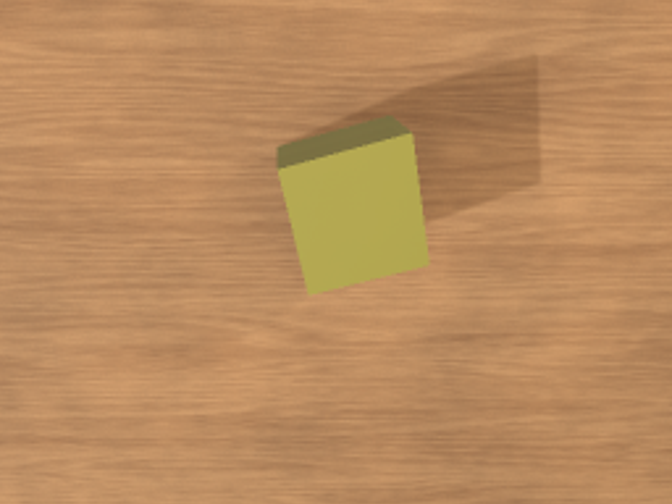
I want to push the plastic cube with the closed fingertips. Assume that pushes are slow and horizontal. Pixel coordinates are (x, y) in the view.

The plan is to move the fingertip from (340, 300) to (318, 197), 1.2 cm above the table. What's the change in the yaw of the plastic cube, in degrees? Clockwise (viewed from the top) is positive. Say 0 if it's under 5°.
32
